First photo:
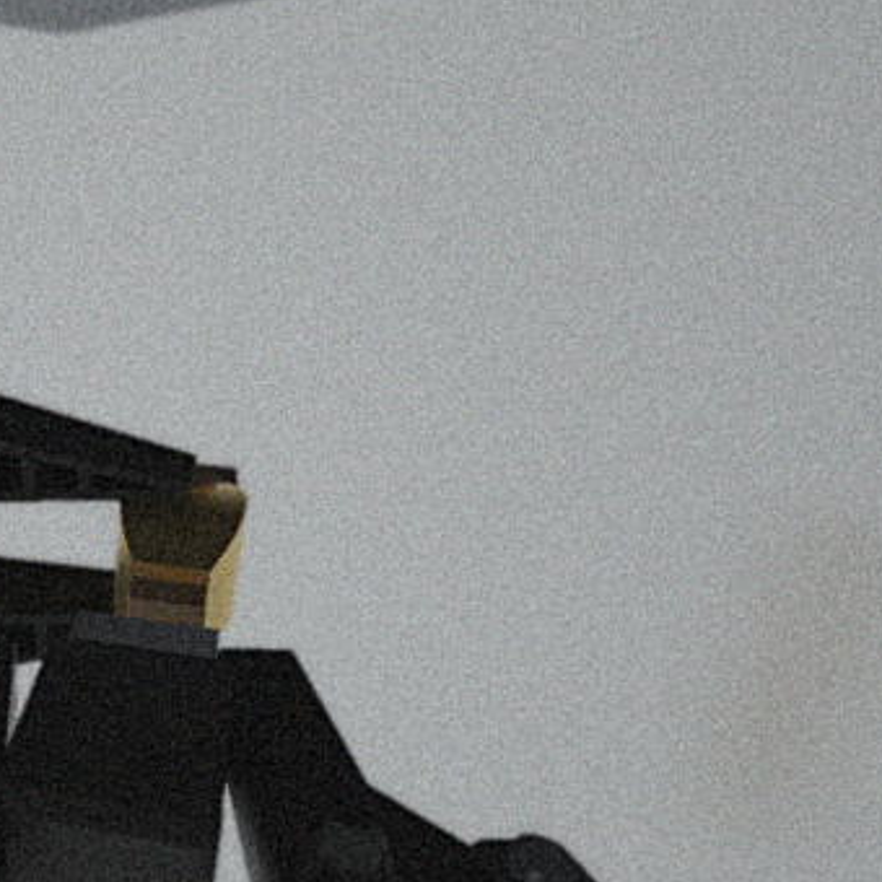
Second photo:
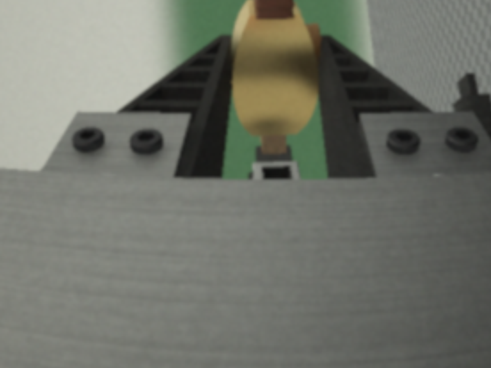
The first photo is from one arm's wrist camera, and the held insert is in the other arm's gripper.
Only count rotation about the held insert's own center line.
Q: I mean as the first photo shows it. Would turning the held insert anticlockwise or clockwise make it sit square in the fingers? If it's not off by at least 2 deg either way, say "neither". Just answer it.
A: Anticlockwise
